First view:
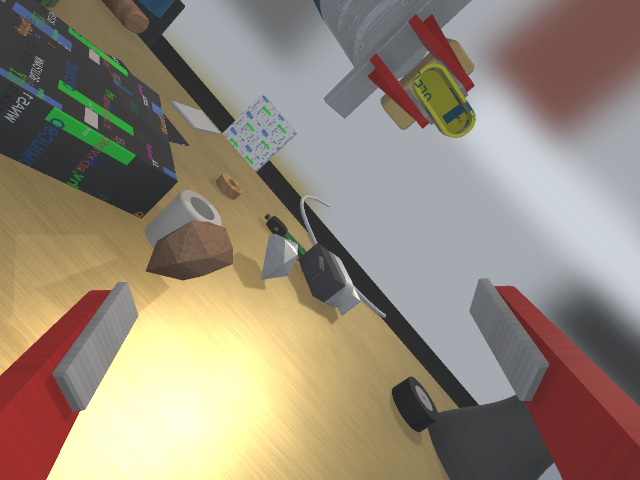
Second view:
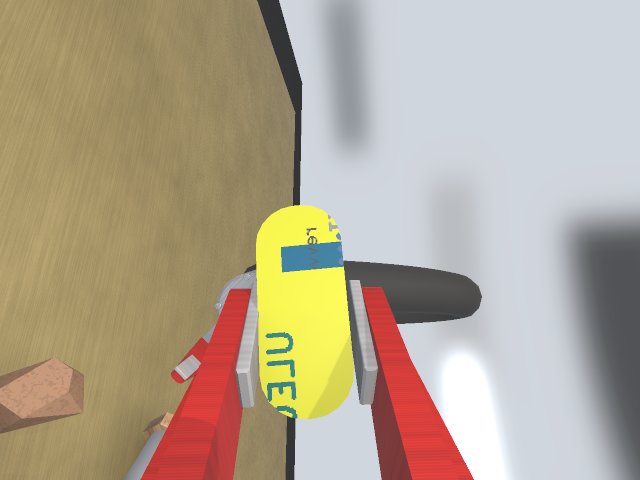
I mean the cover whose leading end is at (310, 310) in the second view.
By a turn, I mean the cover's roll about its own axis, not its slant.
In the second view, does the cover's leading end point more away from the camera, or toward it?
Away

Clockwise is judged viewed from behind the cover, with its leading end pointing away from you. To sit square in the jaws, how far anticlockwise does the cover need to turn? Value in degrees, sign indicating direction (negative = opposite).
-4

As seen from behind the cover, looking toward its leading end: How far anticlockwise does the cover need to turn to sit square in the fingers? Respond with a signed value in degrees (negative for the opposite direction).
-4

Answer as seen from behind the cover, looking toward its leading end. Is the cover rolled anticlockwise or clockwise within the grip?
Anticlockwise
